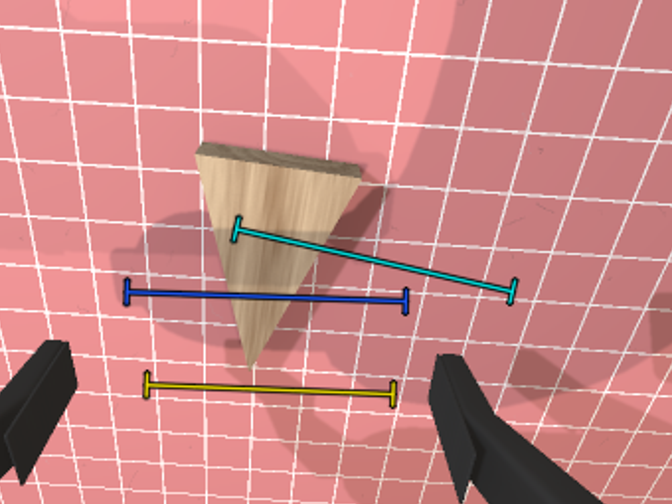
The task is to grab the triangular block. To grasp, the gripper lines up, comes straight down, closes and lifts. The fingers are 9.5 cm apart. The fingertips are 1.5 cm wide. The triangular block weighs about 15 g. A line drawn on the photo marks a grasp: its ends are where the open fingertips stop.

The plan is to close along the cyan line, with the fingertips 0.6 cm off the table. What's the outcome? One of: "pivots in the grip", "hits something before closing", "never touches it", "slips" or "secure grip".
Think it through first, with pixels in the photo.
Open fingertips: (236, 229) and (512, 291)
Way in: a finger hits the triangular block at (229, 258).
Answer: hits something before closing
